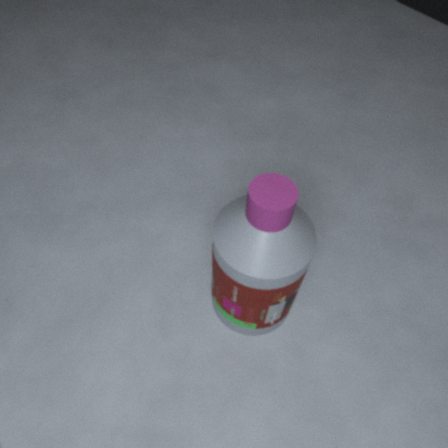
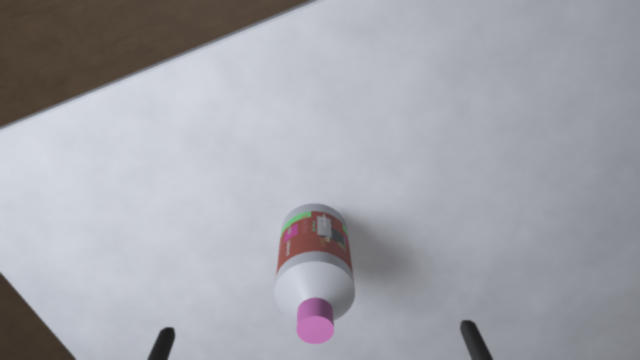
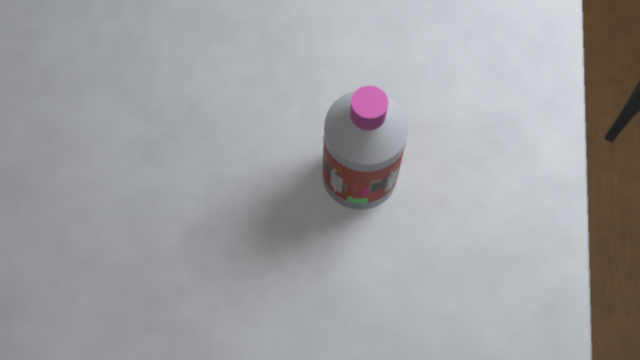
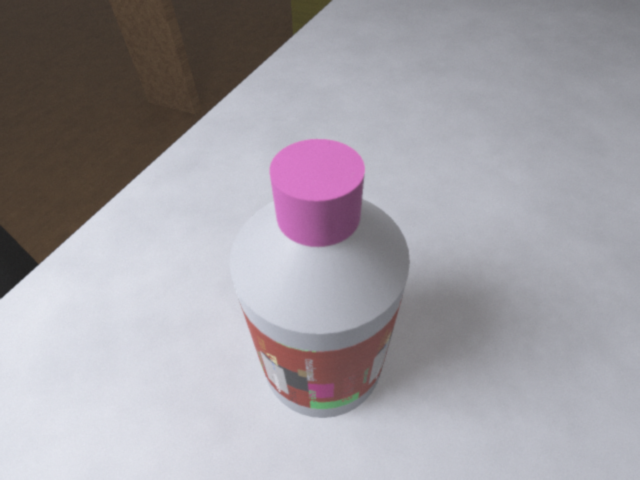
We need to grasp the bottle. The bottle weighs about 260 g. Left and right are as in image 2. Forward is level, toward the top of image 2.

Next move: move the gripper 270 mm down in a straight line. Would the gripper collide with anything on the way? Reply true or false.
false
